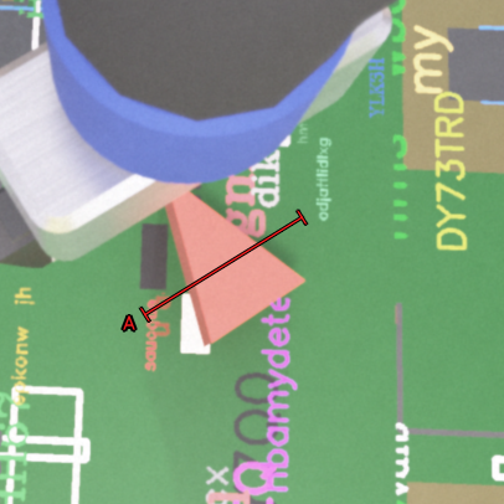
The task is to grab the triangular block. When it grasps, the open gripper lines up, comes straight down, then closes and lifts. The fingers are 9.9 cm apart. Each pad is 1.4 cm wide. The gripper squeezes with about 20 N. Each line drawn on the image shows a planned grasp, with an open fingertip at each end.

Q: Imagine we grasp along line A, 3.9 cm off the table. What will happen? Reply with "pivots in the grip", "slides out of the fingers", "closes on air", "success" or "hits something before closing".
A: success
